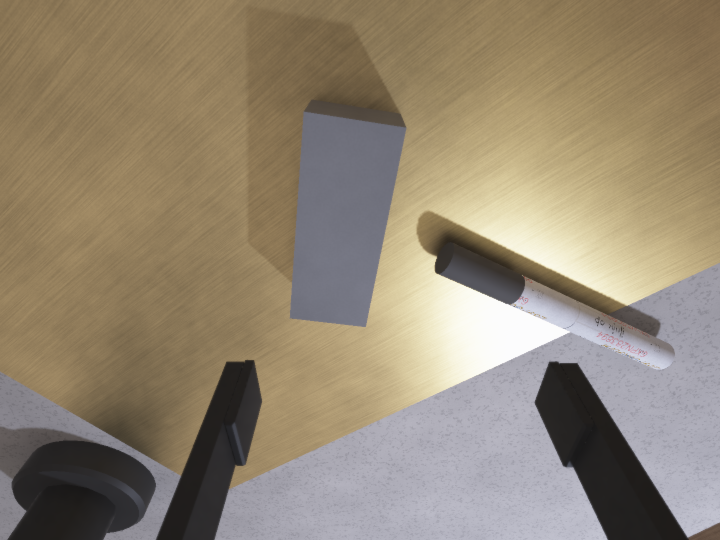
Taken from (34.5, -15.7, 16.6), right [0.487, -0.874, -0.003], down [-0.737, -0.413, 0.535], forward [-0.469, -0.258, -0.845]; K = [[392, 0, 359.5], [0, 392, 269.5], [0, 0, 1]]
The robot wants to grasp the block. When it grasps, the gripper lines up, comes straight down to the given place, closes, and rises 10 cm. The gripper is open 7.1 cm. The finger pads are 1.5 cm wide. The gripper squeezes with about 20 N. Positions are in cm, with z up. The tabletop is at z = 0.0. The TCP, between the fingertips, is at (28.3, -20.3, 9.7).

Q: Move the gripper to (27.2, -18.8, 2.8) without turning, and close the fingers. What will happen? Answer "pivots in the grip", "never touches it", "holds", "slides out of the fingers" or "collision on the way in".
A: never touches it

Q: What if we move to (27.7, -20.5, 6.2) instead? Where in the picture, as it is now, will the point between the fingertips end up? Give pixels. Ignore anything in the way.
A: (386, 310)

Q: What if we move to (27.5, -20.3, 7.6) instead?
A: (381, 340)
